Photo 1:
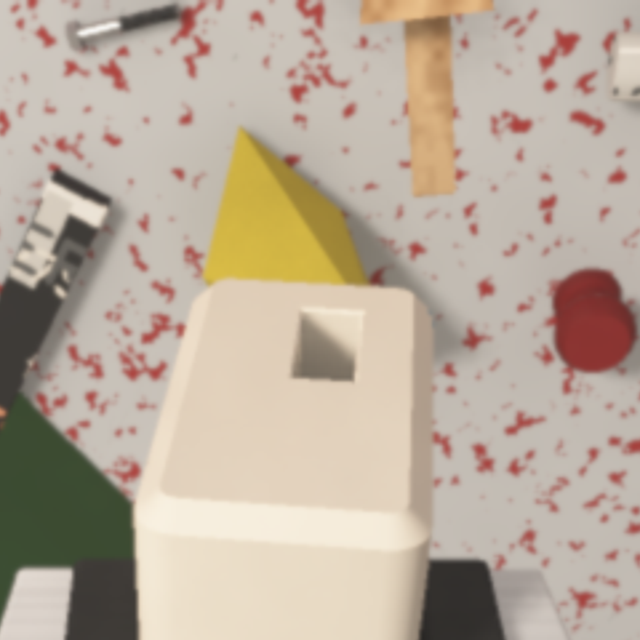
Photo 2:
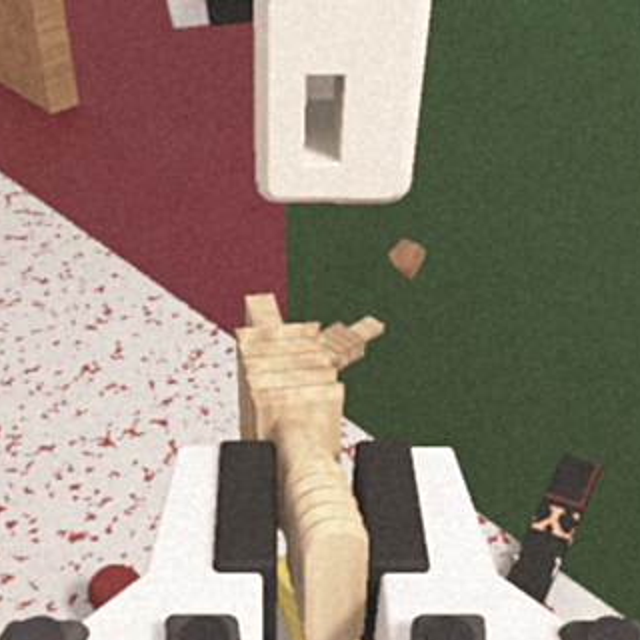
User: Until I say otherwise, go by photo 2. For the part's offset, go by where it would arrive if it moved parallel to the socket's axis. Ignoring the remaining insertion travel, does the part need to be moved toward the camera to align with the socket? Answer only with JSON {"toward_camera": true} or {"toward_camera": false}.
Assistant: {"toward_camera": true}
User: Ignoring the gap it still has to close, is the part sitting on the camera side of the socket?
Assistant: No
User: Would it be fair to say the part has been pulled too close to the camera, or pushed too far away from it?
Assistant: pushed
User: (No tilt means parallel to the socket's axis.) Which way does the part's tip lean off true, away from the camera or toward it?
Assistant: Away
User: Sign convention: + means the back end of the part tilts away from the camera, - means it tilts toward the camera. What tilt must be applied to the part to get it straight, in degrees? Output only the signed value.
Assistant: +8.9
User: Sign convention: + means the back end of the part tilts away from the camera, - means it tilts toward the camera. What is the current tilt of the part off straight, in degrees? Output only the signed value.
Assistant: -8.9
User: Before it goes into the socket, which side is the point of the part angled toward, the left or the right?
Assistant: It's angled toward the left.
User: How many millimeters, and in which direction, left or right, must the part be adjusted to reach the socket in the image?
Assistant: 9.2 mm, right
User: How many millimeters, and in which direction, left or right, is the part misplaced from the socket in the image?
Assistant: 9.2 mm, left
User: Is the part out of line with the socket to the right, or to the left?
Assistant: left
